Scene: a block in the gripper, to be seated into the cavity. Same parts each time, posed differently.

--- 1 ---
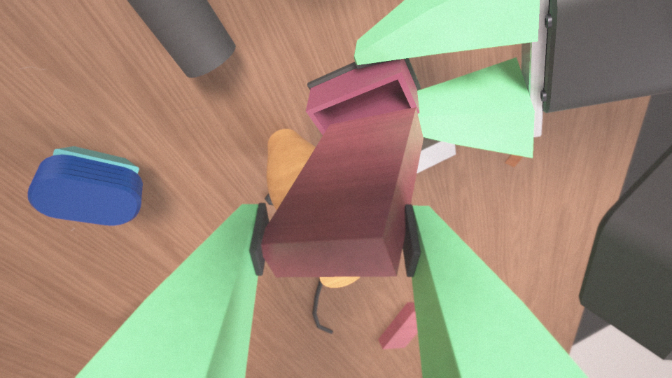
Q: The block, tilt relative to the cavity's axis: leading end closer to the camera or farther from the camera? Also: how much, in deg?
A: farther, 10.7 deg

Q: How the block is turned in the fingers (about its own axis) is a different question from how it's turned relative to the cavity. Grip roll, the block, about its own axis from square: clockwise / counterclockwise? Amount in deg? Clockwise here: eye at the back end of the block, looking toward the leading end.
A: counterclockwise, 20.6 deg

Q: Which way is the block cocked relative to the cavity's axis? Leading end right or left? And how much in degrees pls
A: right, 11.1 deg

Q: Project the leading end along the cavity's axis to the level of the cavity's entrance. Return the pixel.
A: [375, 108]

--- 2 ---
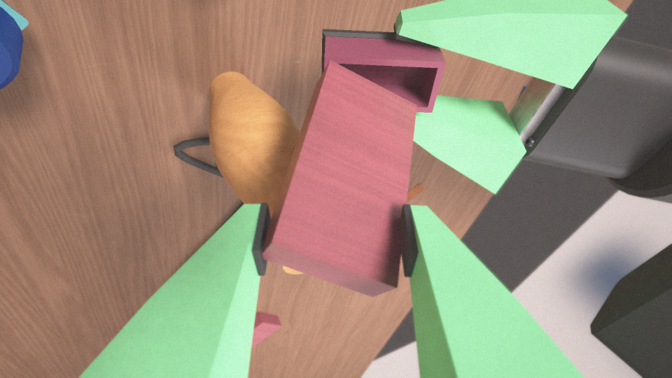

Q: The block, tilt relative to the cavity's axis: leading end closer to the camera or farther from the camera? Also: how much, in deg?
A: closer, 9.6 deg

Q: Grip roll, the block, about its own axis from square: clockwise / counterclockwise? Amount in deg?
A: clockwise, 24.6 deg

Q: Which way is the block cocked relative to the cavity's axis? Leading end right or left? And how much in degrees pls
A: right, 12.9 deg

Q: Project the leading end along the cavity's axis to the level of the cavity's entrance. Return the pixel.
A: [365, 85]

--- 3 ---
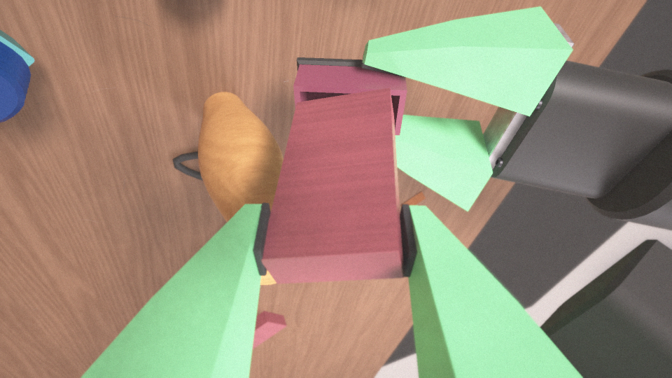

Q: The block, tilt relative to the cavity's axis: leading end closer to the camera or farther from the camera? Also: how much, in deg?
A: closer, 3.0 deg

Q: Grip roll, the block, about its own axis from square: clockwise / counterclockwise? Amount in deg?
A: counterclockwise, 13.5 deg

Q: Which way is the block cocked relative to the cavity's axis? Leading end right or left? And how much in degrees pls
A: left, 0.1 deg

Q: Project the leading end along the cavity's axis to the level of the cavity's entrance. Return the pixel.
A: [346, 100]

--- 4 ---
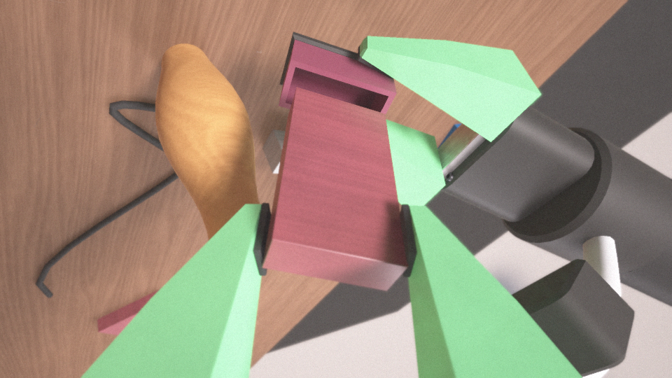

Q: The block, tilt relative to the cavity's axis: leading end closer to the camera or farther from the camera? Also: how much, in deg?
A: 0.0 deg

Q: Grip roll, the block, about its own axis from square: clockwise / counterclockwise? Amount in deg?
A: clockwise, 18.5 deg

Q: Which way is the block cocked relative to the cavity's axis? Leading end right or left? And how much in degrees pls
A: right, 0.1 deg

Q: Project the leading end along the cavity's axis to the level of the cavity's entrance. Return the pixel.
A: [336, 99]

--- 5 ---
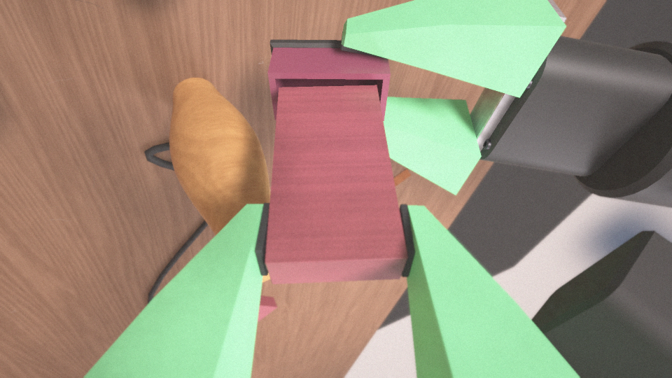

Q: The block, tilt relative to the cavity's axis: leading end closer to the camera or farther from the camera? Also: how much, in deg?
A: closer, 3.2 deg

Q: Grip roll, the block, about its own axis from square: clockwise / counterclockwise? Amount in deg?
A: clockwise, 0.1 deg

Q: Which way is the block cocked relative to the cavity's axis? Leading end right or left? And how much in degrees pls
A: left, 3.1 deg

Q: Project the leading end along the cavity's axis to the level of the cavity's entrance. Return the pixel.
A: [328, 98]
